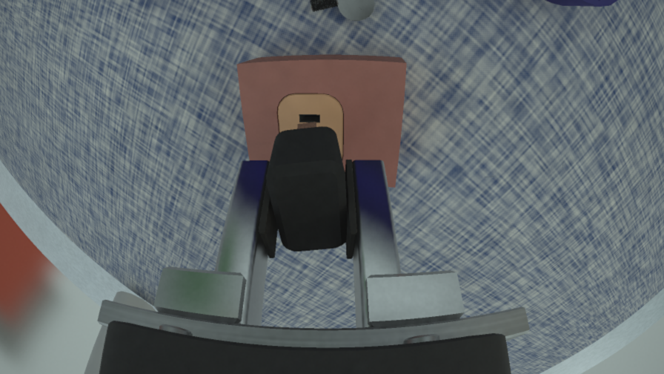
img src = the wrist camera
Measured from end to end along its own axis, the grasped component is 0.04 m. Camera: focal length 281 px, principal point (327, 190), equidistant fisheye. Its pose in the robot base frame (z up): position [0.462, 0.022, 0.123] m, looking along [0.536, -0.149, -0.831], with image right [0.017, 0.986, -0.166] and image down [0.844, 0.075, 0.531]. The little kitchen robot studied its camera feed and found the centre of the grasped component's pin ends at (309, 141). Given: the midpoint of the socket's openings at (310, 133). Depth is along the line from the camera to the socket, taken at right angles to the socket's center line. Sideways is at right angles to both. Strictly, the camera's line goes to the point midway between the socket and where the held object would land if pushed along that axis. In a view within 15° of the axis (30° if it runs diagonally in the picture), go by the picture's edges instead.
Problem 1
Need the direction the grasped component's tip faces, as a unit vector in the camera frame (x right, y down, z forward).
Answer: [-0.06, -0.58, 0.81]
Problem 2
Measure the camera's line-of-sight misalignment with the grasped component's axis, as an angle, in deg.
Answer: 25.4
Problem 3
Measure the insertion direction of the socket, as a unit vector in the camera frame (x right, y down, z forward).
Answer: [0.17, -0.53, 0.83]
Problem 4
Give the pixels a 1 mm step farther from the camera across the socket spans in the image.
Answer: 2.3
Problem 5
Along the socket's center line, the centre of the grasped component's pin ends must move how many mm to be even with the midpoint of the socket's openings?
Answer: 12 mm
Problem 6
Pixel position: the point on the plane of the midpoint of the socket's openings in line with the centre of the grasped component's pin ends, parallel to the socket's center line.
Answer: (315, 129)
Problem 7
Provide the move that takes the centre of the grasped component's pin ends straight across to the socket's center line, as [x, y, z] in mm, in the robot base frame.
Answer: [1.8, -2.3, 0.0]
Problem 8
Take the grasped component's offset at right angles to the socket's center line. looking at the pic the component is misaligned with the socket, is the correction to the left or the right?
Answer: to the left
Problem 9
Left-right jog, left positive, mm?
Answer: 1 mm
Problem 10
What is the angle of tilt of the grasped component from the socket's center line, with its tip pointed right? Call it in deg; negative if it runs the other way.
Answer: -12.8
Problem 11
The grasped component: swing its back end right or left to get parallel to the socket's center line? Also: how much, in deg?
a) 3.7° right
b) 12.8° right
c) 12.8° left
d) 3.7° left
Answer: c
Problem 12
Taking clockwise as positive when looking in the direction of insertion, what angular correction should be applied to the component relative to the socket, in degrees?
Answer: 3.1°
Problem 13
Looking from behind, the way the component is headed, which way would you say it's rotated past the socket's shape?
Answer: Counterclockwise.
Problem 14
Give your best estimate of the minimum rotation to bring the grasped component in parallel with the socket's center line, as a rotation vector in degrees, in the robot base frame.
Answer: [13, -3, 0]
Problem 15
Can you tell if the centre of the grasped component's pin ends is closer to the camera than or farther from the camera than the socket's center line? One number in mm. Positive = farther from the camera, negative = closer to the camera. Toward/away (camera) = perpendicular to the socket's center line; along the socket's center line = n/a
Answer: -3
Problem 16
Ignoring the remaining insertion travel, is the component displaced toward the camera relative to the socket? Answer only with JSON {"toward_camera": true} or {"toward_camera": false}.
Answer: {"toward_camera": true}
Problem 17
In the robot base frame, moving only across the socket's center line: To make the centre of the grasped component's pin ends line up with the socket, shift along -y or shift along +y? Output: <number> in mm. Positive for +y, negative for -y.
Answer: -2
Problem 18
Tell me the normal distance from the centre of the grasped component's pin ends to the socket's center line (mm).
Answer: 3
